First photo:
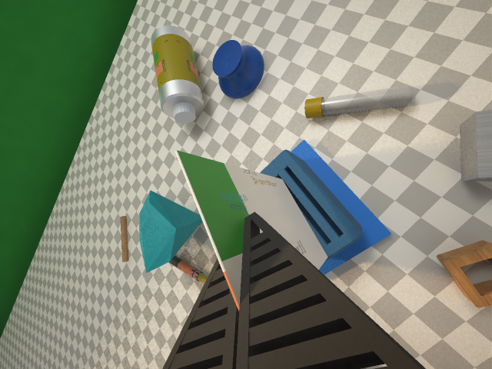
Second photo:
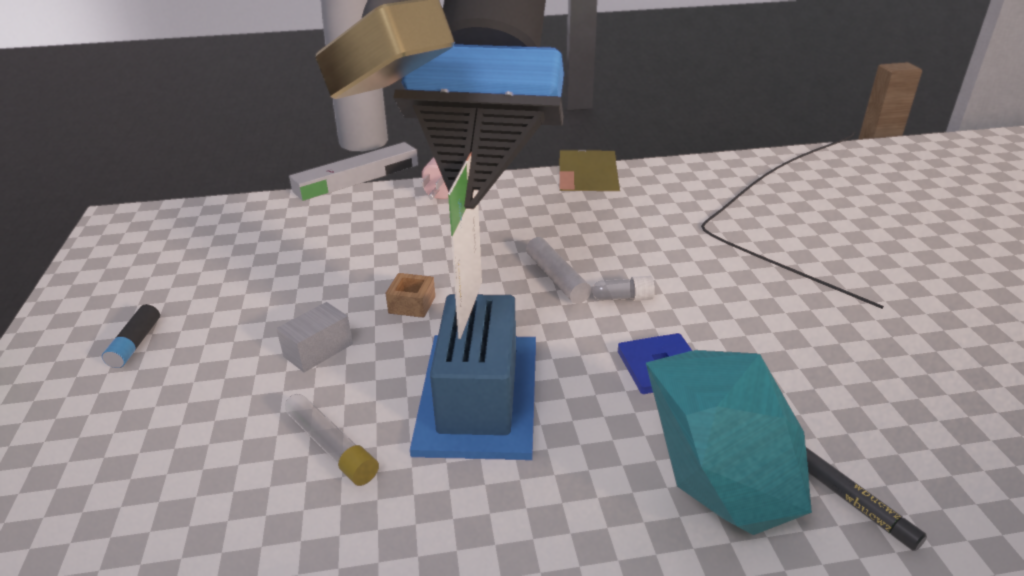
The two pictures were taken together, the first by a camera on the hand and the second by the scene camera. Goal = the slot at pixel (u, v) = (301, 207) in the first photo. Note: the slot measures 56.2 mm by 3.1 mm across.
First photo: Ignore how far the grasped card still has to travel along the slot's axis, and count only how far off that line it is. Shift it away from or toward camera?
Away
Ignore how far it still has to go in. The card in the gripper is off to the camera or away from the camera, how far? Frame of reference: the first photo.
To the camera, 3 mm.
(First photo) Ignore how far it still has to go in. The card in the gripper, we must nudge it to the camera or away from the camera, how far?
Away from the camera, 3 mm.
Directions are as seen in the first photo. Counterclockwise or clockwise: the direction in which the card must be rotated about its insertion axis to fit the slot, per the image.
counterclockwise
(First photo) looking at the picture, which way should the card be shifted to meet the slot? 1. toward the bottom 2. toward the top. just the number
2
